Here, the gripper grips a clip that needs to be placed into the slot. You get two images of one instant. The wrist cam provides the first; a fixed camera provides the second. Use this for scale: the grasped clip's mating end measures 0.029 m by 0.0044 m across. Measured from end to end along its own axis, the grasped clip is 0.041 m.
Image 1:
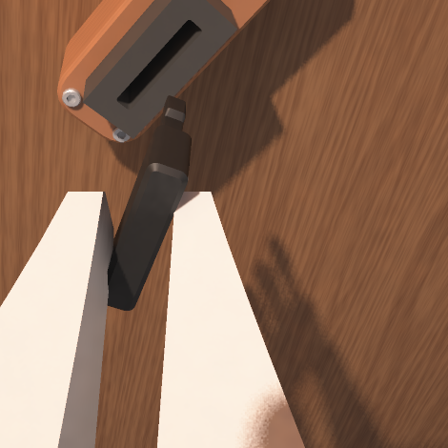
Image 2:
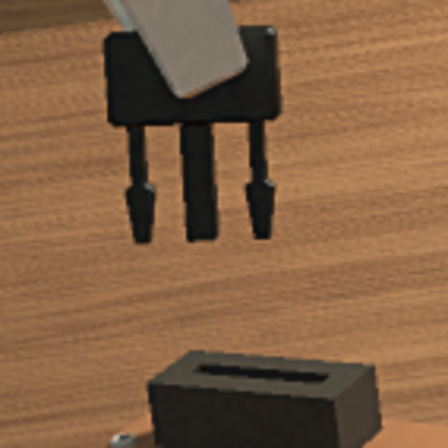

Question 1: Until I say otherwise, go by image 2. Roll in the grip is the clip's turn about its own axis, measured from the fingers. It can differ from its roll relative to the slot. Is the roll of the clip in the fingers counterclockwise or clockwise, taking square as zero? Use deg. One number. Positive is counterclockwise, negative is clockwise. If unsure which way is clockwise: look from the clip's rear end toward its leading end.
-22
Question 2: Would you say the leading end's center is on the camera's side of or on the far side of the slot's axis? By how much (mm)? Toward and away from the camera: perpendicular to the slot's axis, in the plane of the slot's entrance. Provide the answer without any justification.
Camera's side, 0.3 mm
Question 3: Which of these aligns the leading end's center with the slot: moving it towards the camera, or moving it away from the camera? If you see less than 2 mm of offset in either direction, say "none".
none
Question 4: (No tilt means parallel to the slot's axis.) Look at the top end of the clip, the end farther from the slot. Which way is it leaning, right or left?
Right
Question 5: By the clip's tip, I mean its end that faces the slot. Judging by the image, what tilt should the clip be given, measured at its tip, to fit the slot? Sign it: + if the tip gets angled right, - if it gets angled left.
4°
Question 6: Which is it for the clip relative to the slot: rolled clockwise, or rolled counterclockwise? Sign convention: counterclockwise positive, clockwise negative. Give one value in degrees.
22
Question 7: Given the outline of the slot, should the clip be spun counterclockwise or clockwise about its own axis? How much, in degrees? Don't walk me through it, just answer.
Clockwise, 22°
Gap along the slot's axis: 28.7 mm
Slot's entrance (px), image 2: [259, 373]
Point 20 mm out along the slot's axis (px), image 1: [160, 102]
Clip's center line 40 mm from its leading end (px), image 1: [139, 244]
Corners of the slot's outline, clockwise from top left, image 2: [189, 372], [201, 363], [332, 374], [320, 384]
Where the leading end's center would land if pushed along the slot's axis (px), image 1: [155, 92]
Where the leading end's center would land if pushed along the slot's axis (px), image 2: [222, 379]
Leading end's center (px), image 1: [158, 147]
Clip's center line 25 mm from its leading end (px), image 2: [195, 110]
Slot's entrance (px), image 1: [158, 66]
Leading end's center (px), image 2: [203, 240]
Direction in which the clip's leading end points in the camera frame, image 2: [0.05, 0.99, 0.13]
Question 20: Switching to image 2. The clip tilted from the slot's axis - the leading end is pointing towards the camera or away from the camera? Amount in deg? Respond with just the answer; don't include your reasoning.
Towards, 7°
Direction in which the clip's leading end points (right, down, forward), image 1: [0.00, -0.55, 0.83]
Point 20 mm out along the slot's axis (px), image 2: [246, 276]
